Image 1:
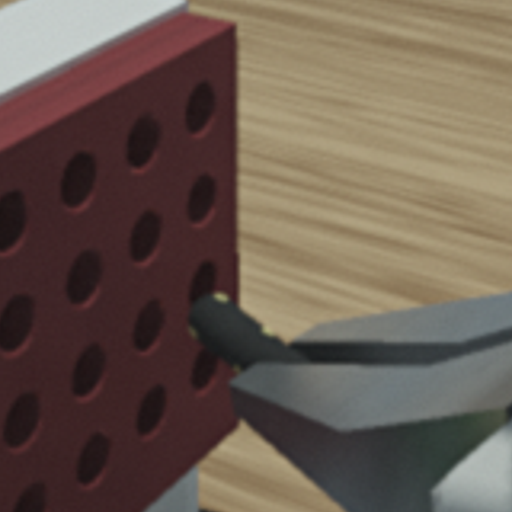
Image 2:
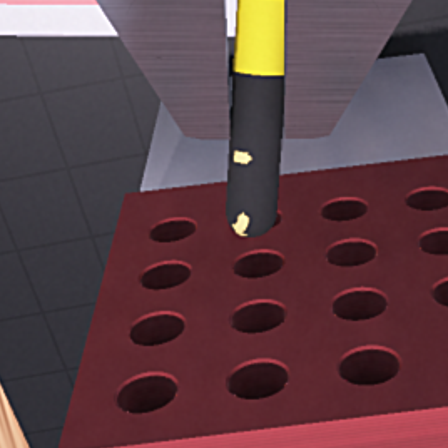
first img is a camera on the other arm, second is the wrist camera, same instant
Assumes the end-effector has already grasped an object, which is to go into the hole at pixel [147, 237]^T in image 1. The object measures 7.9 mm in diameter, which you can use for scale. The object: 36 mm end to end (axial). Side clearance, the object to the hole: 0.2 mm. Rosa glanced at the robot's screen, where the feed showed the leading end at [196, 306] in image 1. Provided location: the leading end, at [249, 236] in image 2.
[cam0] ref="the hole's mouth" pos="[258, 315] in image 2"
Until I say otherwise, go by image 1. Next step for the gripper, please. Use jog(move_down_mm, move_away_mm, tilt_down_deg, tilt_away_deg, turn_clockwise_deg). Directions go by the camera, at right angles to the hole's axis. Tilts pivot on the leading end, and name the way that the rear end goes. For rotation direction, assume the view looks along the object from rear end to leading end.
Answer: jog(-7.9, -5.1, -19, 2, 0)
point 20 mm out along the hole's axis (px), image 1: [261, 269]
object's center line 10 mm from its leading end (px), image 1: [243, 343]
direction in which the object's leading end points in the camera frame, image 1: [-0.72, -0.51, 0.47]
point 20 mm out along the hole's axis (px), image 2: [237, 198]
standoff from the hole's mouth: 8.6 mm
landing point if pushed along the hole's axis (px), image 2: [257, 282]
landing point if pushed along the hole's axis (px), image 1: [149, 292]
